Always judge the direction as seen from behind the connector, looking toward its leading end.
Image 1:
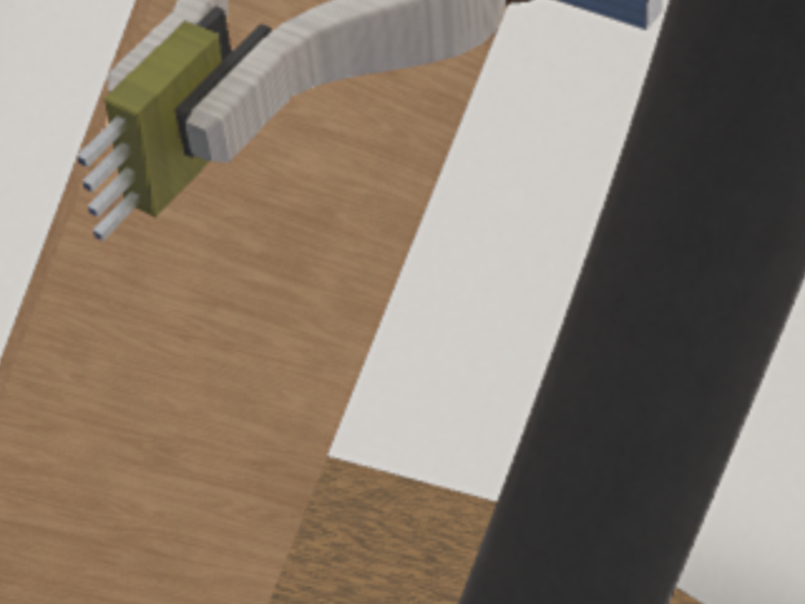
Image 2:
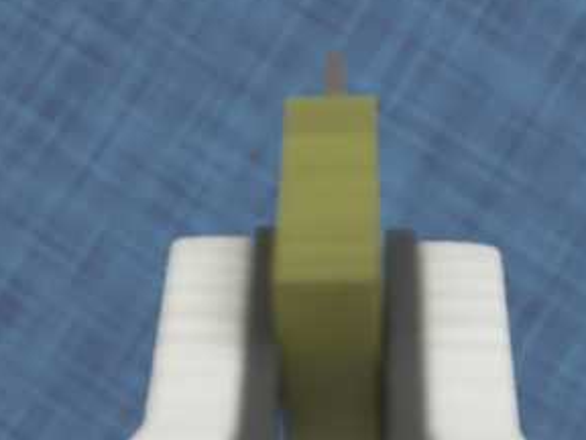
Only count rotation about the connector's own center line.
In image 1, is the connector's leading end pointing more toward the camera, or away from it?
Toward
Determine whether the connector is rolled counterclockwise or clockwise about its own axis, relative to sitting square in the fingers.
Counterclockwise
